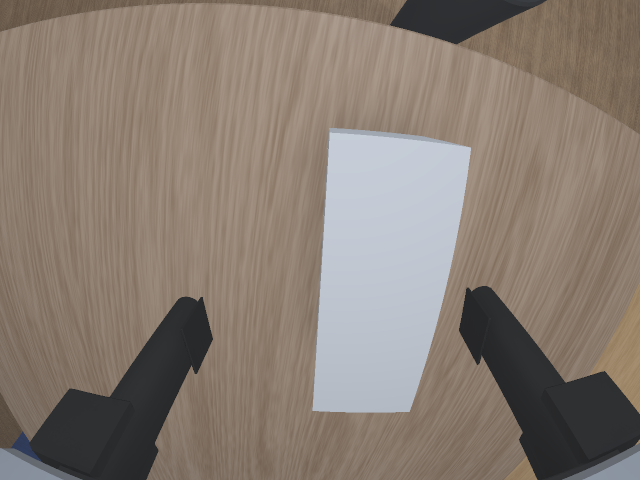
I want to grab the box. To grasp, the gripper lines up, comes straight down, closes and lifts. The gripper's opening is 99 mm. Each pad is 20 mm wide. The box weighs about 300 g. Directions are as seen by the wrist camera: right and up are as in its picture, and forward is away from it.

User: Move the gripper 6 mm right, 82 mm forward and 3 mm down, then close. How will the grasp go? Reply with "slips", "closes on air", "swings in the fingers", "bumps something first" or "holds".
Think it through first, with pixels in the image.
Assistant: Open fingertips: (259, 293) and (417, 287)
Their height above the table: 71 mm
Way in: a finger hits the box at (427, 295).
Answer: bumps something first

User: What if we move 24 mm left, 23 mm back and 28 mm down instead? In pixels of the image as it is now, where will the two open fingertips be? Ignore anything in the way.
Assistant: (135, 400) and (416, 409)

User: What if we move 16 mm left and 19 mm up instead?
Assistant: (169, 270) and (425, 262)
